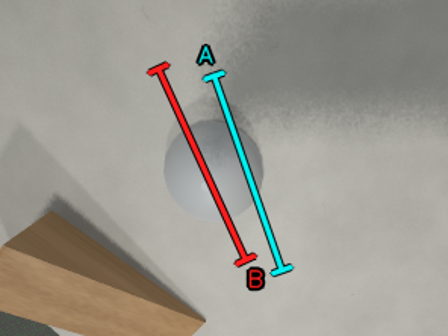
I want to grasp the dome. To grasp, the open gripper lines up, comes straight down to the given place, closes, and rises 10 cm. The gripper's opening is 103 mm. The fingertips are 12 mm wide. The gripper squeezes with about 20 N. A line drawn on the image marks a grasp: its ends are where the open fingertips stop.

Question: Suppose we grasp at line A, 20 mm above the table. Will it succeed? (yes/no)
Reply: no
